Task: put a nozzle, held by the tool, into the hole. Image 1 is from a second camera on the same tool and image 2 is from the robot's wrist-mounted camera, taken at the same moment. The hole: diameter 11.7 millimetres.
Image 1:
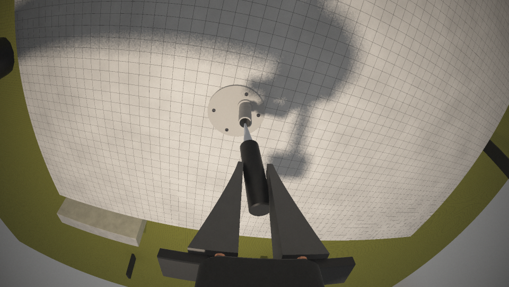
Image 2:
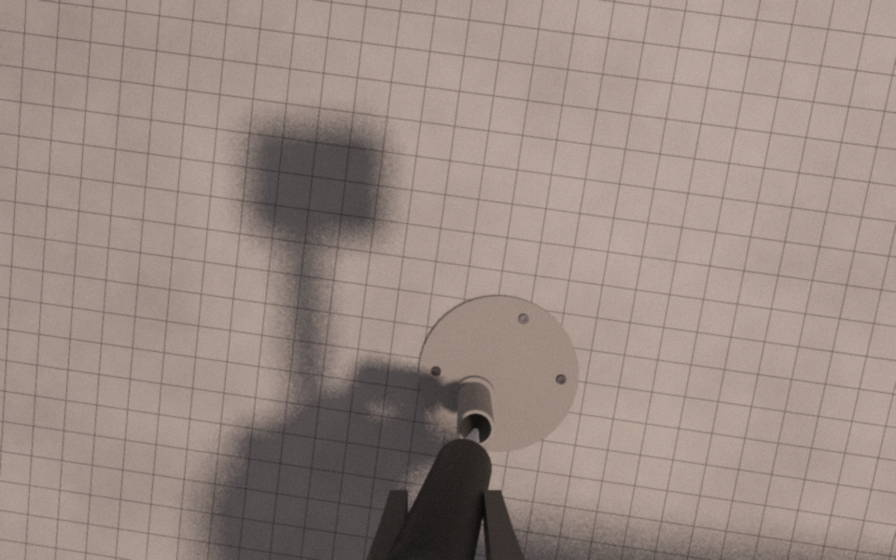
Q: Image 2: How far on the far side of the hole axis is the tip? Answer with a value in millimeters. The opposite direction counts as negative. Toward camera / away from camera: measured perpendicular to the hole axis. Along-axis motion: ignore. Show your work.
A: Image 2: tip at [475, 431], hole at [475, 428]
Image 1: tip at [245, 123], hole at [245, 122]
Let g be the gap along the axis, d the offset away from image 2's camera, and s the offset to the right in image 2
s ≈ 0.0 mm
In image 2 it looks 0.9 mm out along the axis: 0.36 g + 0.93 d = 0.9
In image 1 it looks 1.0 mm out along the axis: 0.5 g - 0.86 d - 0.02 s = 1.0
Solving: g = 2.2 mm, d = 0.1 mm
Final answer: +0.1

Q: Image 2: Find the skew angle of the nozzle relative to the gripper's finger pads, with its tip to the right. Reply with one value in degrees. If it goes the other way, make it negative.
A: +9

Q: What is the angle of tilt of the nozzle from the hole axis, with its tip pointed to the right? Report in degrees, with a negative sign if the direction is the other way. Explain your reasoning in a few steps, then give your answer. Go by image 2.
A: Tip at [475, 431]
50 mm back along its center line: [457, 483]
If it were straight, that would be at [478, 497]
The difference has a component of 19.8 px to the left
At about 3.58 px/mm, that's 19.8 / 3.58 = 5.5 mm
Its tail end leans asin(5.5 / 50) = 6° that way, so its tip points to the right
Final answer: +6

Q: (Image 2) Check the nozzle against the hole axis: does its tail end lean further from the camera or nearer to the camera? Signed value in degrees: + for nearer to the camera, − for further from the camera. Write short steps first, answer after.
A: Tip at [475, 431]
50 mm back along its center line: [457, 483]
If it were straight, that would be at [478, 497]
The difference has a component of 13.5 px nearer to the camera
At about 3.42 px/mm, that's 13.5 / 3.42 = 3.9 mm
Its tail end leans asin(3.9 / 50) = 4° that way, so its tip points further from the camera
Final answer: +4

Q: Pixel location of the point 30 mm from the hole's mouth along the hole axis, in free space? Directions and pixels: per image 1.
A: [244, 139]

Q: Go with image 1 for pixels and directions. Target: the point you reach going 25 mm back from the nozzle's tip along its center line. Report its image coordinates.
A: [247, 139]

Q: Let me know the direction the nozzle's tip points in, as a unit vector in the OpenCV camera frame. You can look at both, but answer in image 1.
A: [-0.14, -0.64, 0.75]

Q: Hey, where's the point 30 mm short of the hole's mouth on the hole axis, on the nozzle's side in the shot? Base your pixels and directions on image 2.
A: [476, 463]

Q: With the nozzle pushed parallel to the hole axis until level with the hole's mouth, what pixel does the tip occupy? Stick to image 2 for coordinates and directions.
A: [475, 428]

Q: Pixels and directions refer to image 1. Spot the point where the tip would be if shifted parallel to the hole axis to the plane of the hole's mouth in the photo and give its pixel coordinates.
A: [245, 122]

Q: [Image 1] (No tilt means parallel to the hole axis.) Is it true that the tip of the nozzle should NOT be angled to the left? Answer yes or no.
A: yes

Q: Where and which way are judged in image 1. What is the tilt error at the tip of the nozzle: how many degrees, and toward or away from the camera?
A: 5° toward the camera

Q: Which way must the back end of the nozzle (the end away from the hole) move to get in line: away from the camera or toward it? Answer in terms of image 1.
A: Toward it
